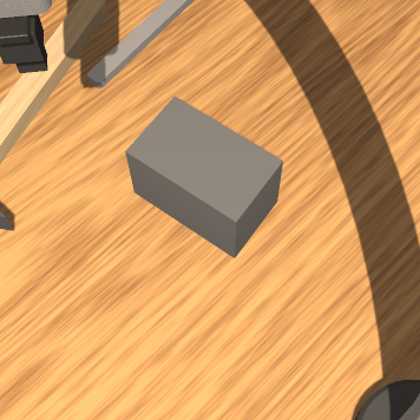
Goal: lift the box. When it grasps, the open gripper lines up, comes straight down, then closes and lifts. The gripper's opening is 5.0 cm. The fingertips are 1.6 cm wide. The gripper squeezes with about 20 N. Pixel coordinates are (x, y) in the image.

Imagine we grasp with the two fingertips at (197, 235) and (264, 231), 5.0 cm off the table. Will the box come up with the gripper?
No
